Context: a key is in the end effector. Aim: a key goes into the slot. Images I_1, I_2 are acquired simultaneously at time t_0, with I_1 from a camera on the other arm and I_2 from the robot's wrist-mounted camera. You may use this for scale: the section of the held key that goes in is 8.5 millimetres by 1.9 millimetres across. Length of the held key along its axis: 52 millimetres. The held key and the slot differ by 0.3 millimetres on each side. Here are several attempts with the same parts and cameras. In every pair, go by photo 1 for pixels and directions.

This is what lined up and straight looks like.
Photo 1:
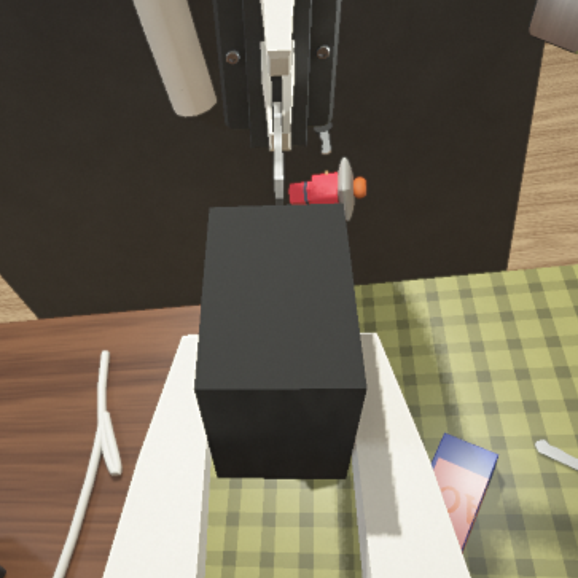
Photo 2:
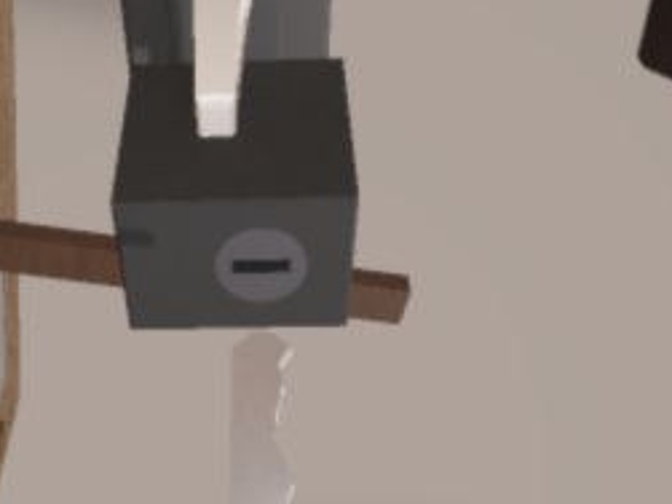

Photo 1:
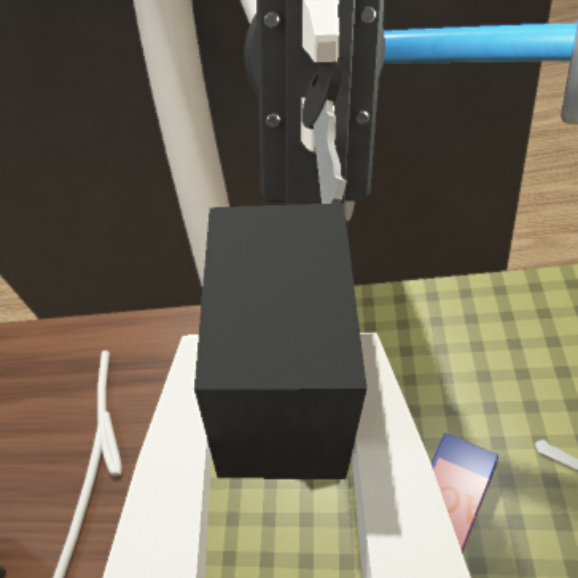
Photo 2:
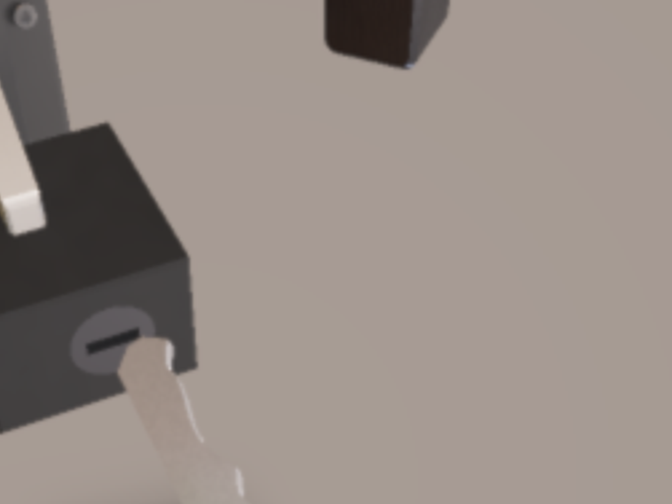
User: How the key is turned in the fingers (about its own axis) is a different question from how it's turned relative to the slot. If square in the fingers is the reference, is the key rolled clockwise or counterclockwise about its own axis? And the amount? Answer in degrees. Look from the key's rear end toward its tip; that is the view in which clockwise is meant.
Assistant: Counterclockwise, 22 deg
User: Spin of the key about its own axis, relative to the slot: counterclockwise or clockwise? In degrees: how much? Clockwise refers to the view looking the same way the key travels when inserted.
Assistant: Counterclockwise, 23 deg

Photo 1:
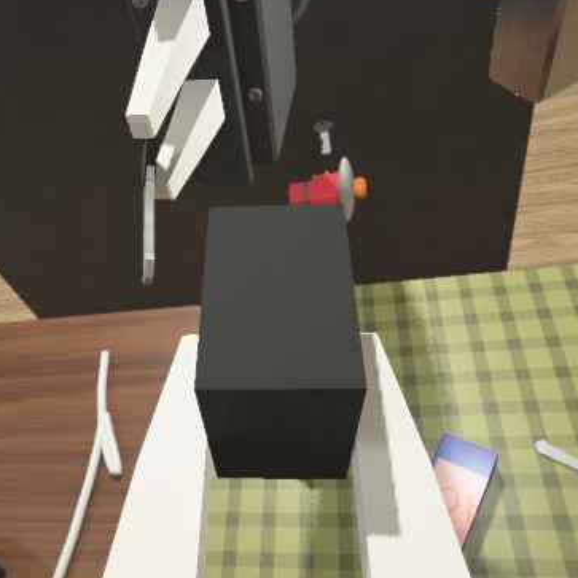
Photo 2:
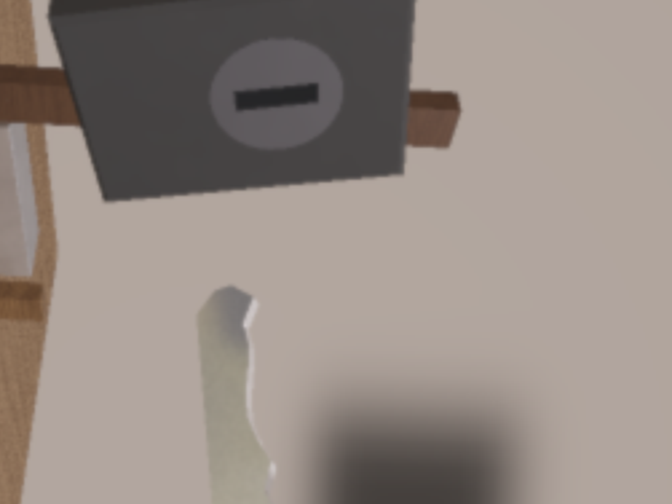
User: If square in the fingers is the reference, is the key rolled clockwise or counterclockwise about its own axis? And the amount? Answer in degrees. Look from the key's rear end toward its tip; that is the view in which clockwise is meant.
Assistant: Counterclockwise, 20 deg
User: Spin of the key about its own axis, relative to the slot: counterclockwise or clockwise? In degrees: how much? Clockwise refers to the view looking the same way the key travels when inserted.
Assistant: Counterclockwise, 16 deg
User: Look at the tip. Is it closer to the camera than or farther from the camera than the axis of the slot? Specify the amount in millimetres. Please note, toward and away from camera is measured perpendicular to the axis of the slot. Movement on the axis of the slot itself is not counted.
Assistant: Farther, 13.7 mm

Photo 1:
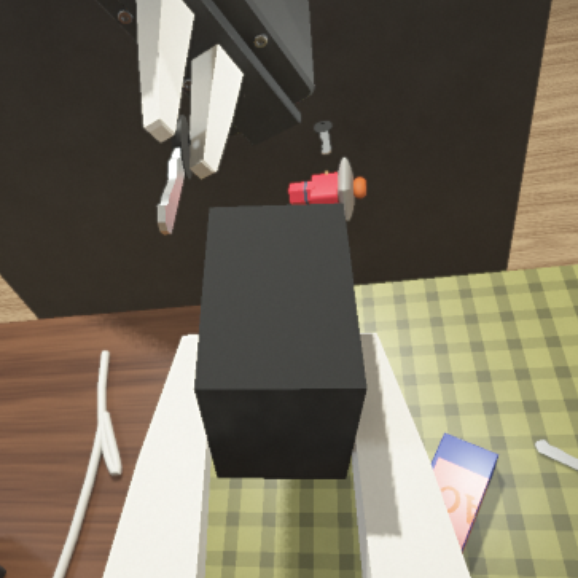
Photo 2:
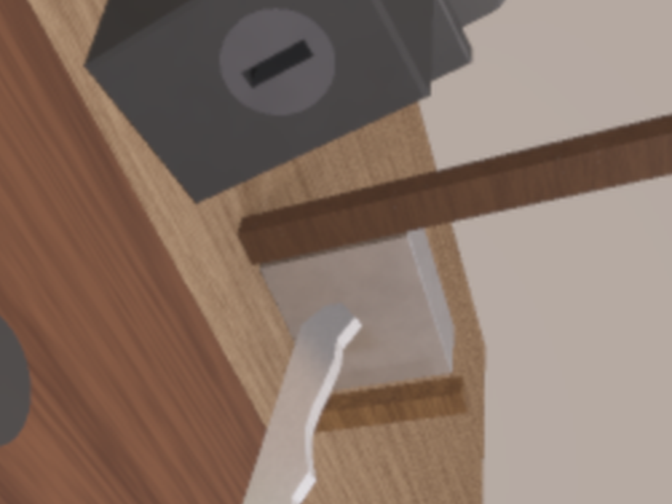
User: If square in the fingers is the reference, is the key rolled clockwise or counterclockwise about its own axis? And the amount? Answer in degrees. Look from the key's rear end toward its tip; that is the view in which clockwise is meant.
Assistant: Counterclockwise, 31 deg
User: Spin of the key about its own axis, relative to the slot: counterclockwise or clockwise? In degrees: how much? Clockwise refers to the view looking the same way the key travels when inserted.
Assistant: Clockwise, 2 deg
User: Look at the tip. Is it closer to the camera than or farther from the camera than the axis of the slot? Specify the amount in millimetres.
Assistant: Farther, 9.7 mm

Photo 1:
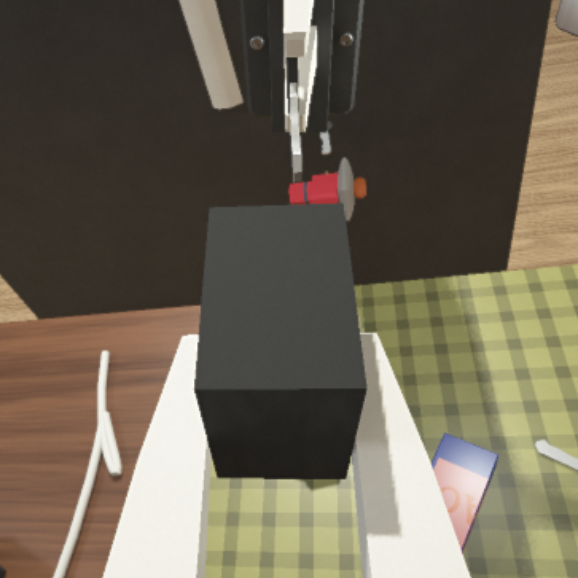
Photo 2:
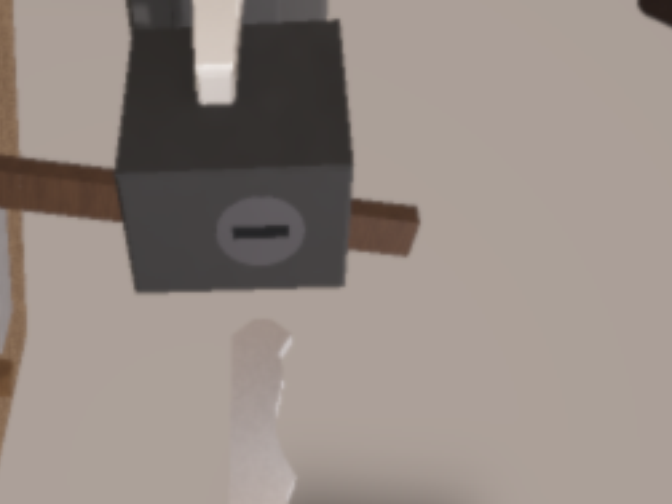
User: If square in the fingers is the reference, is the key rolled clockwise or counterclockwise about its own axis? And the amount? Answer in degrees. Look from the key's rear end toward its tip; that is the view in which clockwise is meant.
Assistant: 0 deg
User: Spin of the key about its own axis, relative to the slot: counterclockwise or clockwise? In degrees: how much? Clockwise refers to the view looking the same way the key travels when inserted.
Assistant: Clockwise, 1 deg
